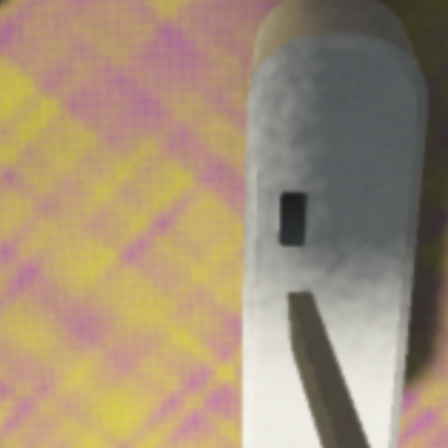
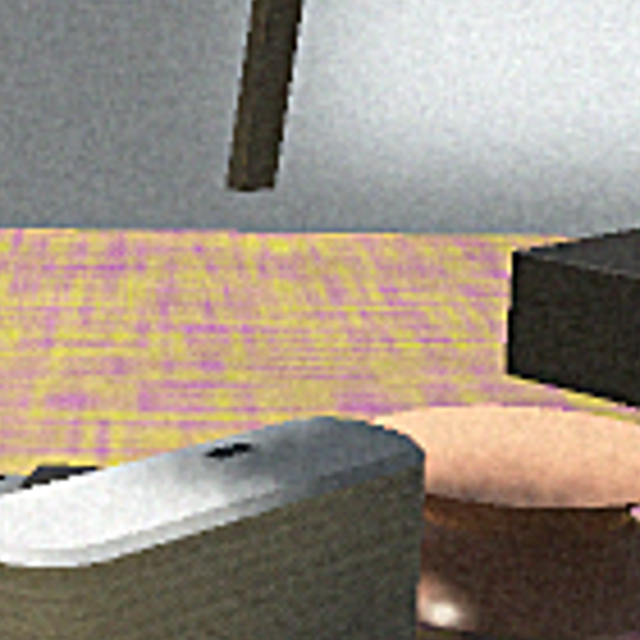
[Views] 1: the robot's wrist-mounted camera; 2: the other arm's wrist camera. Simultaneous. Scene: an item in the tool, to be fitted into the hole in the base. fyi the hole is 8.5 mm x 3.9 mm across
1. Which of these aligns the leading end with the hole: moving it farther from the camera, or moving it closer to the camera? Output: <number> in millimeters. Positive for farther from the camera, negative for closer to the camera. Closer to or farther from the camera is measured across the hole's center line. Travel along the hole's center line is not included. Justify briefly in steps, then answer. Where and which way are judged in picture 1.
Picture 1: leading end at (301, 320), hole at (293, 219)
Picture 2: leading end at (250, 188), hole at (231, 450)
Let g be the gap along the axis, d the offset away from picture 1's camera, and s the offset to the right in picture 1
s ≈ 0.8 mm
In picture 1 it looks 12.0 mm out along the axis: 0.36 g + 0.93 d - 0.01 s = 12.0
In picture 2 it looks 35.2 mm out along the axis: 0.96 g - 0.22 d - 0.19 s = 35.2
Solving: g = 36.5 mm, d = -1.2 mm
Answer: +1.2

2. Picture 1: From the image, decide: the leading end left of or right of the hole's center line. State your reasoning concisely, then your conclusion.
Leading end at (301, 320), hole at (293, 219)
Gap along the axis ≈ 36.6 mm
Pushed straight in, it lands at (298, 209)
Its miss has a component of 5.8 px right
Scale that way ≈ 7.05 px/mm
Offset = 5.8 / 7.05 = 0.8 mm
Answer: right

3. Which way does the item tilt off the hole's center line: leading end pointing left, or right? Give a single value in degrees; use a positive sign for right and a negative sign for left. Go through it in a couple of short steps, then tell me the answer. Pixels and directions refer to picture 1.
Leading end at (301, 320)
20 mm back along its center line: (327, 397)
If it were straight, that would be at (303, 405)
The difference has a component of 24.1 px right
At about 9.78 px/mm, that's 24.1 / 9.78 = 2.5 mm
Its back end leans asin(2.5 / 20) = 7° that way, so its leading end points left
Answer: -7

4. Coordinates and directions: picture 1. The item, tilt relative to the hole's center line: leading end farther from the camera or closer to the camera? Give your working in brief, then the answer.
If it were straight, the item would be seen about 26° from end-on
It's seen about 25° from end-on
Its back end leans 26 - 25 = 1° closer to the camera, so its leading end points farther from the camera
Answer: farther
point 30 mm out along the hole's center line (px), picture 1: (294, 307)
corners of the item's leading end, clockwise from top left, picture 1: (286, 292), (311, 290), (315, 347), (291, 350)
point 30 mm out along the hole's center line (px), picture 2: (237, 237)
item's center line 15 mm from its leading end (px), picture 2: (266, 76)
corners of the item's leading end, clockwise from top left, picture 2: (224, 187), (259, 183), (275, 188), (241, 193)
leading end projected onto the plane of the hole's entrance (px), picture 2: (242, 449)
